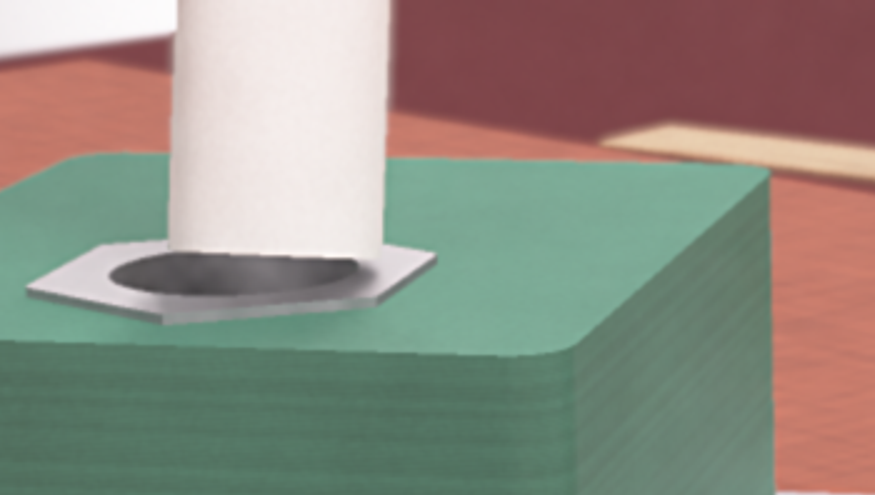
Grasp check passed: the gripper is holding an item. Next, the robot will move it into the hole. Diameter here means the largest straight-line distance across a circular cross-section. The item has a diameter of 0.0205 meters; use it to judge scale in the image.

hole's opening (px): (234, 270)
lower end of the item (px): (274, 254)
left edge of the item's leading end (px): (168, 250)
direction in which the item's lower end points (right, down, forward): [-0.04, 1.00, 0.09]
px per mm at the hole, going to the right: 10.3
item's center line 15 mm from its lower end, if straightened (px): (267, 99)
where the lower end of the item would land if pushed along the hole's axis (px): (276, 277)
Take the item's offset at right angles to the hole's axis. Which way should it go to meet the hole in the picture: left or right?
Left
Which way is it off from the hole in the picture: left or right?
Right
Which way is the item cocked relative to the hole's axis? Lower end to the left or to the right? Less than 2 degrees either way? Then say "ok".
left
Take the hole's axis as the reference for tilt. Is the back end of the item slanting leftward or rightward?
It slants rightward.
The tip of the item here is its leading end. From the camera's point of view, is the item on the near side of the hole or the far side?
The near side.
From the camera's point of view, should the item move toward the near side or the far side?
Toward the far side.
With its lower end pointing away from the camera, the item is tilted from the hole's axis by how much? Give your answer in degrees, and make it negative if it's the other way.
-10.8
